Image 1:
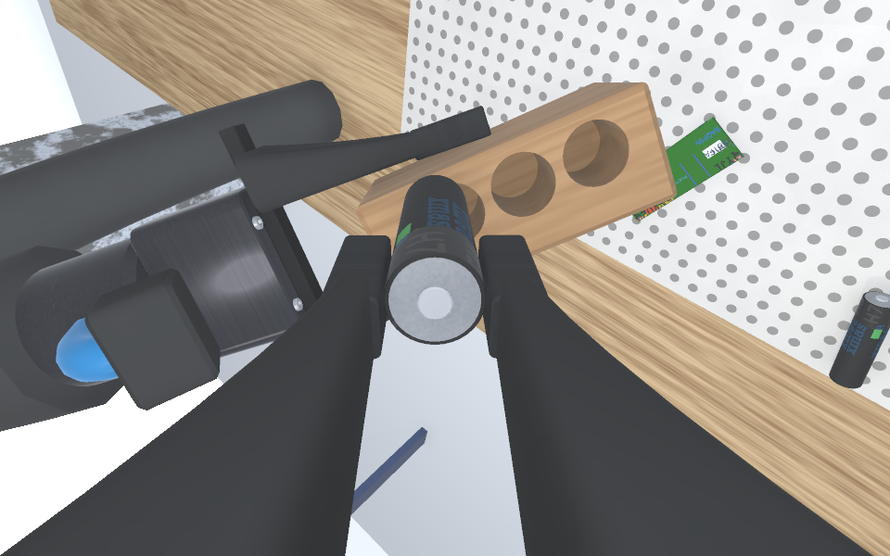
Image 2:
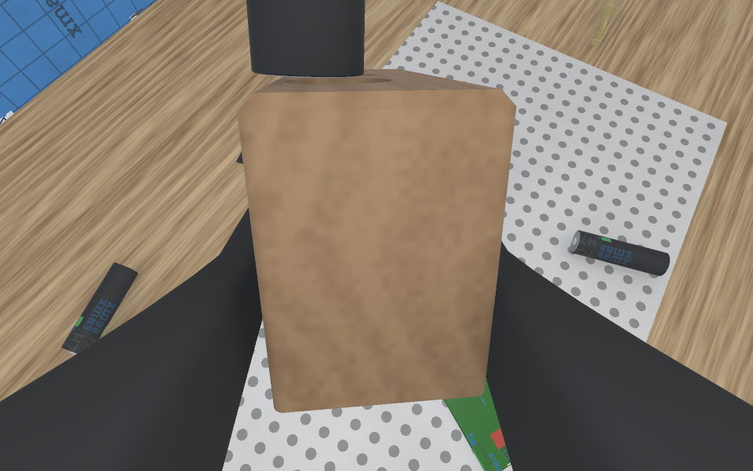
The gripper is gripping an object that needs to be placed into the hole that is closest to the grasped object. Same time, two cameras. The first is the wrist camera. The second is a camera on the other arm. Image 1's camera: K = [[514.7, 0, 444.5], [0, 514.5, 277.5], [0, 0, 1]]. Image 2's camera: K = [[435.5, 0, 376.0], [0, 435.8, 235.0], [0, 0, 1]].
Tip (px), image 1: (435, 205)
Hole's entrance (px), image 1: (453, 214)
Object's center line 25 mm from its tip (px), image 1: (435, 231)
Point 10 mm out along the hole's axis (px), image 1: (454, 223)
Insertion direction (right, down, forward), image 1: [-0.02, -0.35, 0.94]
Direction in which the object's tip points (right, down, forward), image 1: [-0.02, -0.39, 0.92]
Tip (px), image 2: (308, 74)
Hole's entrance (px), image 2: (338, 80)
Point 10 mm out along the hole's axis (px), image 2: (335, 17)
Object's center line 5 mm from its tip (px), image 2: (307, 41)
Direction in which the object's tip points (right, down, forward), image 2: [-0.03, 0.92, 0.40]
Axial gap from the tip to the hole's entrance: 1.2 mm
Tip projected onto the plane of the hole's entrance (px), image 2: (309, 82)
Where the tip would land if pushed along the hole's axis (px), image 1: (435, 204)
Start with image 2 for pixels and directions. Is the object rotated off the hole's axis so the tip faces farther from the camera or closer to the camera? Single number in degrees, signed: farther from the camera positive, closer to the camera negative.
1.0
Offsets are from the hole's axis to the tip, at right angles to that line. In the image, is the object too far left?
Yes
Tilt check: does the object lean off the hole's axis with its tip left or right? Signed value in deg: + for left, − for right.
2.1
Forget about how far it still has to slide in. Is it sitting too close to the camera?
Yes
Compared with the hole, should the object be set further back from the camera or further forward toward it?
Further back
